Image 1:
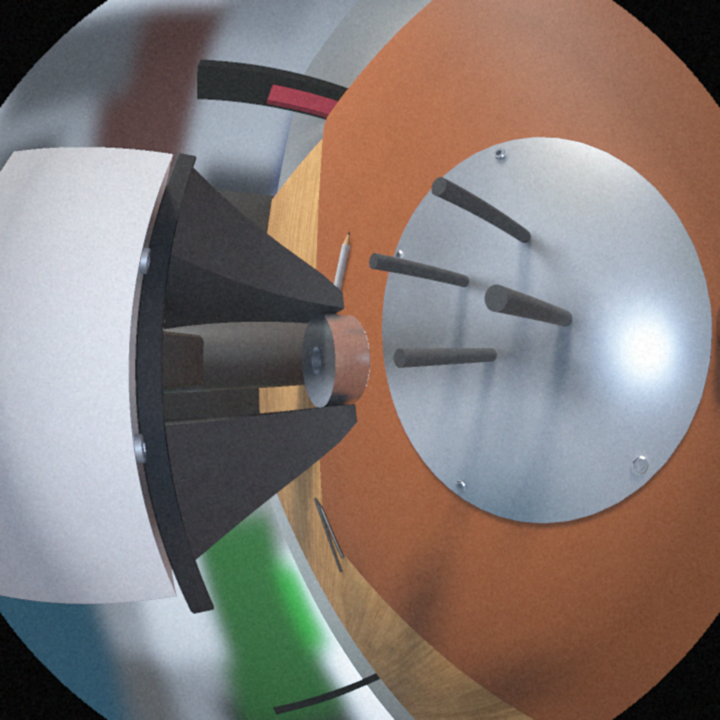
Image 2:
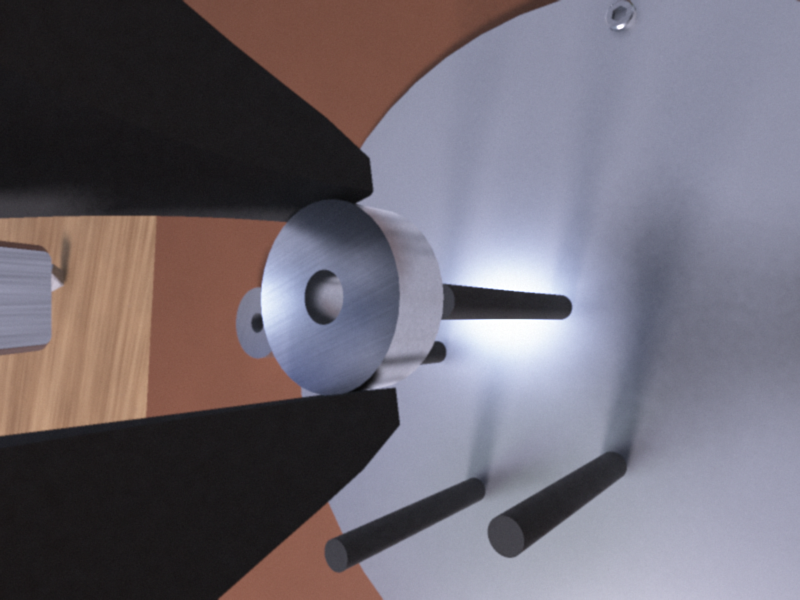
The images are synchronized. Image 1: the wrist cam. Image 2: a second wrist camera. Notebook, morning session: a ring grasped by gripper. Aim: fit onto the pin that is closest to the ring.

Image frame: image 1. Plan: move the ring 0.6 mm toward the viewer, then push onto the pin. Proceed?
Yes. It's already straight, so go ahead.
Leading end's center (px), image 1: (347, 359)
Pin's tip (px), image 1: (399, 358)
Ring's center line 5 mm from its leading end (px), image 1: (331, 360)
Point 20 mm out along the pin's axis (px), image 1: (344, 360)
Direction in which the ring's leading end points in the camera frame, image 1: [0.87, -0.02, 0.49]
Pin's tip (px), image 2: (439, 301)
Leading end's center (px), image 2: (370, 298)
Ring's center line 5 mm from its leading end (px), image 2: (347, 297)
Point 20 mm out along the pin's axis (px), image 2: (361, 297)
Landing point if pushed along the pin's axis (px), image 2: (442, 301)
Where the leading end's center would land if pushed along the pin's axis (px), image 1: (398, 357)
